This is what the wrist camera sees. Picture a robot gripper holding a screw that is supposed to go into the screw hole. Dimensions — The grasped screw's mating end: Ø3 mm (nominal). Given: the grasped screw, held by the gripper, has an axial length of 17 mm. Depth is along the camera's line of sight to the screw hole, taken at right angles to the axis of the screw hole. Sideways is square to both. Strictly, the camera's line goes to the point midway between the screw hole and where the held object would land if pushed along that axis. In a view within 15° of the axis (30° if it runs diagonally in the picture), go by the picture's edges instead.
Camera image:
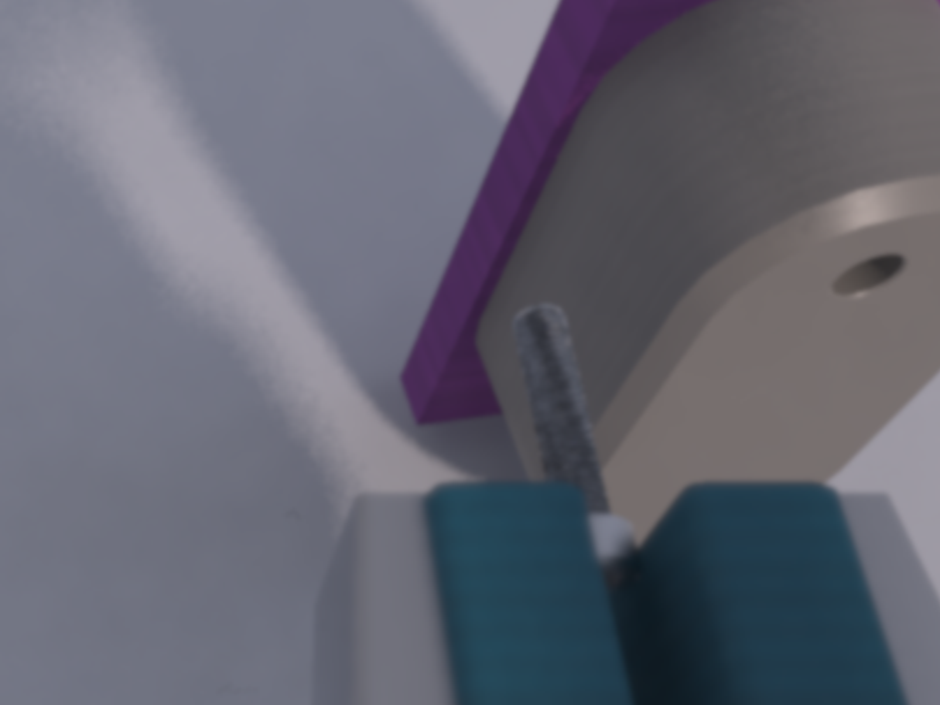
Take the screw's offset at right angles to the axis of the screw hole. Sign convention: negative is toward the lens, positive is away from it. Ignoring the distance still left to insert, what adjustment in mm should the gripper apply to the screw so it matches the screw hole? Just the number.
21.4
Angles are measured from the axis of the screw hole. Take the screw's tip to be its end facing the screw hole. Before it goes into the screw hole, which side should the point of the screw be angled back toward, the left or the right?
It should be angled back toward the left.
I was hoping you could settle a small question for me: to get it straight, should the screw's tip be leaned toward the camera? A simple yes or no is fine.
Yes
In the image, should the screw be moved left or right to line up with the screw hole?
Right
